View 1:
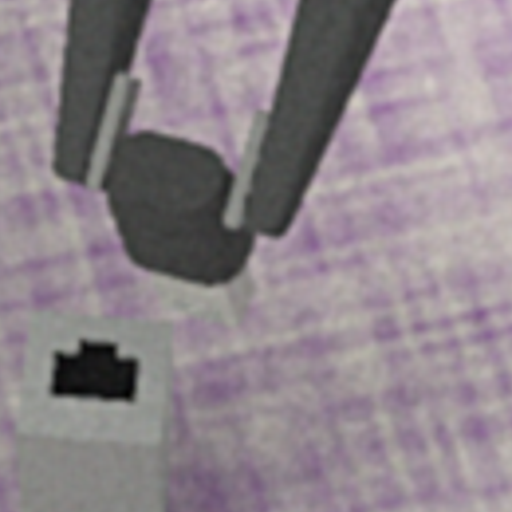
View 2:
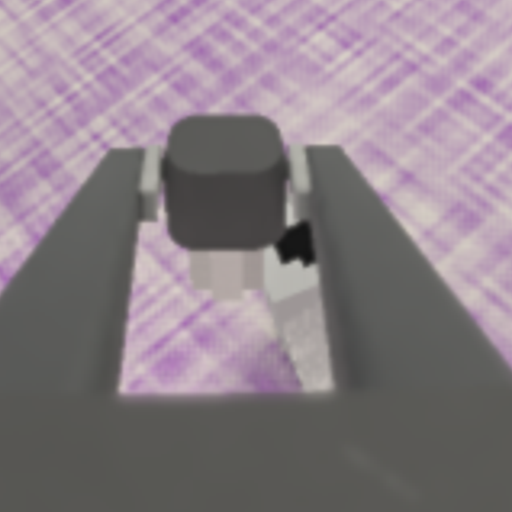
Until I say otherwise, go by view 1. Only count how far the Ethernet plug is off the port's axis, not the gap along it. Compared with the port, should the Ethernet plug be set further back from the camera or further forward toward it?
Further forward
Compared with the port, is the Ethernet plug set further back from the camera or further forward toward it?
Further back
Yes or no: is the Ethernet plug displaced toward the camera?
No
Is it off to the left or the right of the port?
right
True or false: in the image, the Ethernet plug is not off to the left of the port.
True
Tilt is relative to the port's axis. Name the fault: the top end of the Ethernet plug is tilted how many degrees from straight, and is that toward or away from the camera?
2.8 degrees away from the camera
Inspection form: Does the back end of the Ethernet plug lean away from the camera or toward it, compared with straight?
The back end leans 2.8° away from the camera.
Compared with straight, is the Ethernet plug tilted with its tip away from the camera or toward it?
It's tilted with its tip toward the camera.
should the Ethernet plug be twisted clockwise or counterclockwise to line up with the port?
counterclockwise
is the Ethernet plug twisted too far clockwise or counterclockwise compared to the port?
clockwise
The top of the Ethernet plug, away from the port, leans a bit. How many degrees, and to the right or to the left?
11.0° to the left
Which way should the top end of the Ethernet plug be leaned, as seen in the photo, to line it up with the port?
Right
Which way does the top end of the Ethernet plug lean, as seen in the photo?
Left
